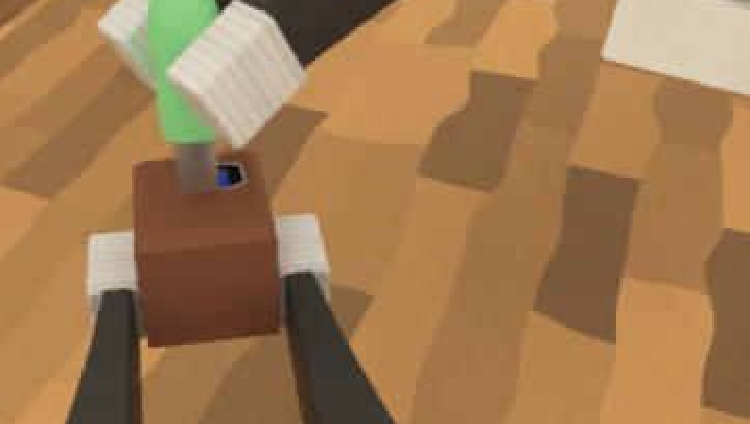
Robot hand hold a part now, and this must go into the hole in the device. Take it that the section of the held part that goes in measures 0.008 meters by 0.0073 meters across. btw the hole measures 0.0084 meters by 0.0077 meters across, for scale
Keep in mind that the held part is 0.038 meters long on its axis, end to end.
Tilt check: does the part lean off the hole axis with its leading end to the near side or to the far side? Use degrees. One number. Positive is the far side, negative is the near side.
0

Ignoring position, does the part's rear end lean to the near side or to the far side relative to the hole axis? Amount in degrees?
0 deg

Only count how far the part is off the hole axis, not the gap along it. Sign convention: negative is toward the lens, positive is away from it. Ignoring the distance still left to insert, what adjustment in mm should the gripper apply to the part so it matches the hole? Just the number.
3

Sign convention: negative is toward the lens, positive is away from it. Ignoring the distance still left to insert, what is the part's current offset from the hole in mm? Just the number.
-3

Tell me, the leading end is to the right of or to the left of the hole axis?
left

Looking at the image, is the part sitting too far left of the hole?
Yes

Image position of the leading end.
(198, 182)

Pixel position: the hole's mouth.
(222, 176)

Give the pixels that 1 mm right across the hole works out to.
5.2

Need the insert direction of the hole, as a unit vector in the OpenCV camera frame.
[0.07, 0.77, 0.64]

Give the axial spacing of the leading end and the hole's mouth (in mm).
1

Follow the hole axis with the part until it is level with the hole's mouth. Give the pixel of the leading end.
(198, 187)

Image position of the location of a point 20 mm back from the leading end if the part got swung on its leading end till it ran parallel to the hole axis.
(189, 85)
